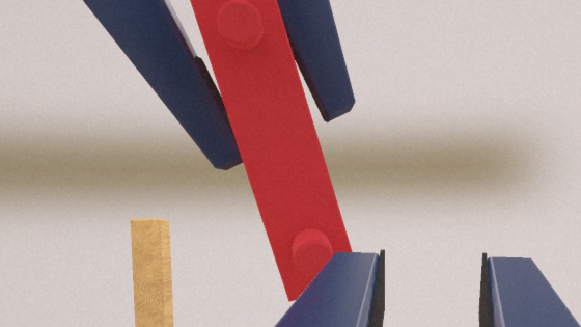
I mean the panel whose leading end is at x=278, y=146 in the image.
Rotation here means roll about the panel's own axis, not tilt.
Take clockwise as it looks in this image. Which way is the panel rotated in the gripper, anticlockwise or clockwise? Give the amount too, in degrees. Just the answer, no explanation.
Clockwise, 9 degrees
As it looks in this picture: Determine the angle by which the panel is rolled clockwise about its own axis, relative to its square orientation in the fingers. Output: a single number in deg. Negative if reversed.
9
